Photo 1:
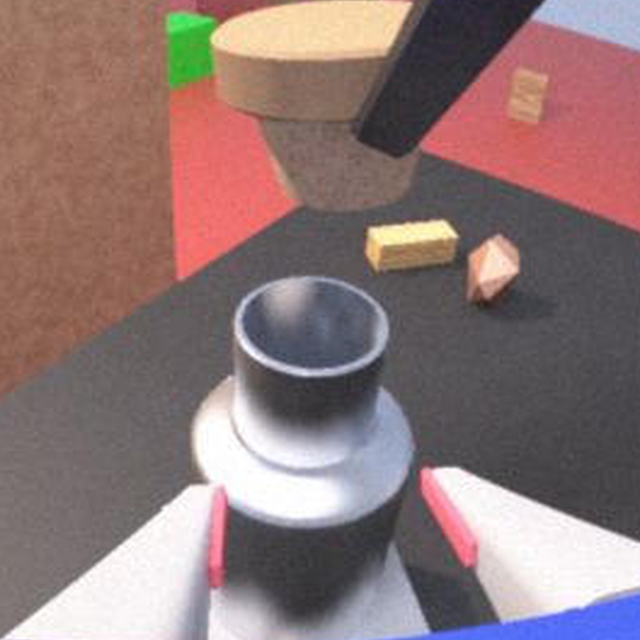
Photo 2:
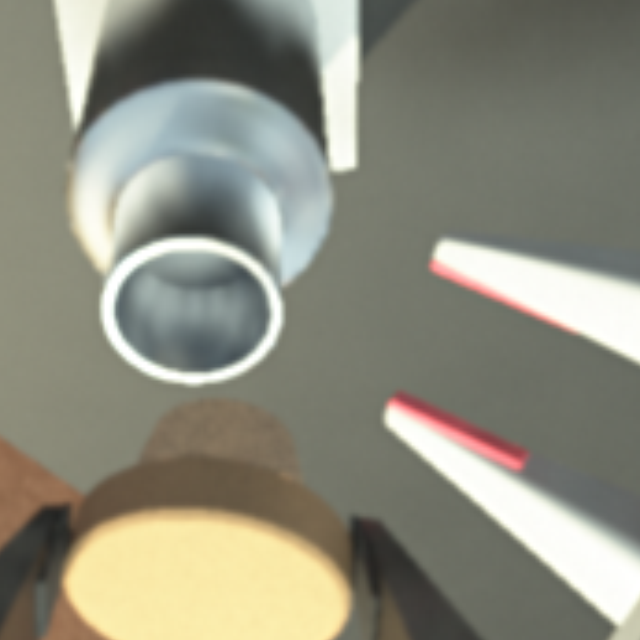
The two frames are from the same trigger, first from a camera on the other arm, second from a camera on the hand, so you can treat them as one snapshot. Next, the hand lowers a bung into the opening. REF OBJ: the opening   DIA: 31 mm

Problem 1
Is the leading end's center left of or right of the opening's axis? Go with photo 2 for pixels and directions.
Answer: right

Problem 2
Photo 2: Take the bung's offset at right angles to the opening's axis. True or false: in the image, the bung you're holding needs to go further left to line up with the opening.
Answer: True

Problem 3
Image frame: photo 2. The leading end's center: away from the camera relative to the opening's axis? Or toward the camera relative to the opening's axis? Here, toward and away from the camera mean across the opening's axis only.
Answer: toward

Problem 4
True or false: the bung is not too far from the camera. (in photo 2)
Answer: True

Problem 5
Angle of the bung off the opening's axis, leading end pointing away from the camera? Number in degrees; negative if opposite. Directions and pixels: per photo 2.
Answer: -6

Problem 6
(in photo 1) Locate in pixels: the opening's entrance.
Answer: (312, 321)

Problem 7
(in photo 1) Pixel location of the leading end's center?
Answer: (346, 181)

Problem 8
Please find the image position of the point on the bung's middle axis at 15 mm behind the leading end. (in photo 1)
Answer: (342, 103)

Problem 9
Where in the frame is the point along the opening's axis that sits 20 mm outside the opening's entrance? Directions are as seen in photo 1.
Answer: (318, 244)

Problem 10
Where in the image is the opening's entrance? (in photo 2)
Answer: (191, 314)

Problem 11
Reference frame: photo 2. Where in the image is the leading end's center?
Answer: (223, 446)

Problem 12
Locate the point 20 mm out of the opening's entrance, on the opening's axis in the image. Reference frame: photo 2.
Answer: (187, 384)

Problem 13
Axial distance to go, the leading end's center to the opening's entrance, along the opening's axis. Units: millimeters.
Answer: 38.0 mm

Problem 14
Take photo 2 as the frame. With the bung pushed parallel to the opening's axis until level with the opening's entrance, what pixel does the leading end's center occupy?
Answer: (227, 304)

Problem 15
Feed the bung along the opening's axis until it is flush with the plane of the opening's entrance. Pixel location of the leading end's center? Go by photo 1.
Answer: (330, 339)

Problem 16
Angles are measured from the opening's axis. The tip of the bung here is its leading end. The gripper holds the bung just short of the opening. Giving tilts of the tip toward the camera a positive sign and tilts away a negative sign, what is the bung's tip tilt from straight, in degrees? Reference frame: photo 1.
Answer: +2°

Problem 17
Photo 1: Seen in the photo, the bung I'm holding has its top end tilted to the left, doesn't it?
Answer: Yes
